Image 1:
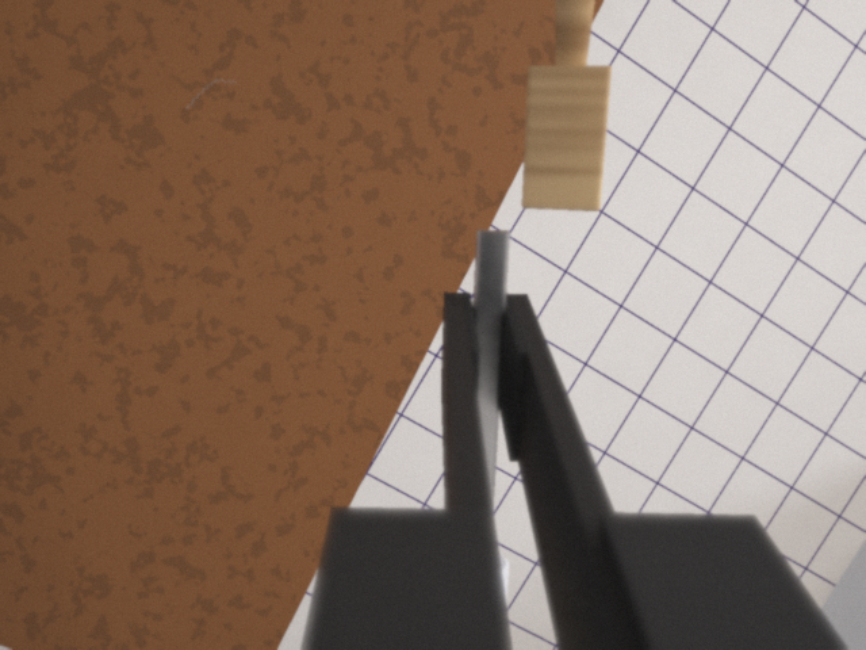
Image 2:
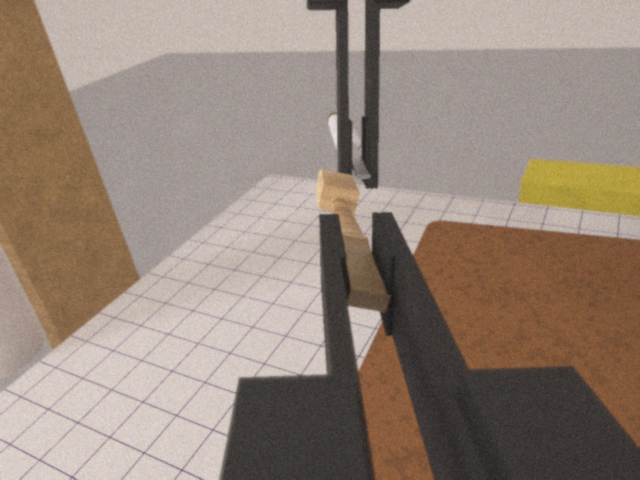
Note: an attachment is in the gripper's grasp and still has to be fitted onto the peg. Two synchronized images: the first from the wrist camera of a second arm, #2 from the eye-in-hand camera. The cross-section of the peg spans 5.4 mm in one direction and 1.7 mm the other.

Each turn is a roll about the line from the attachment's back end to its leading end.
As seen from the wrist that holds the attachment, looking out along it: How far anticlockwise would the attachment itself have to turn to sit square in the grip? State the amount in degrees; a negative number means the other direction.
14
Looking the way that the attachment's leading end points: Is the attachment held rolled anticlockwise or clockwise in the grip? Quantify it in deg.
Clockwise, 14°
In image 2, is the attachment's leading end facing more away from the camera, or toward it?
Away
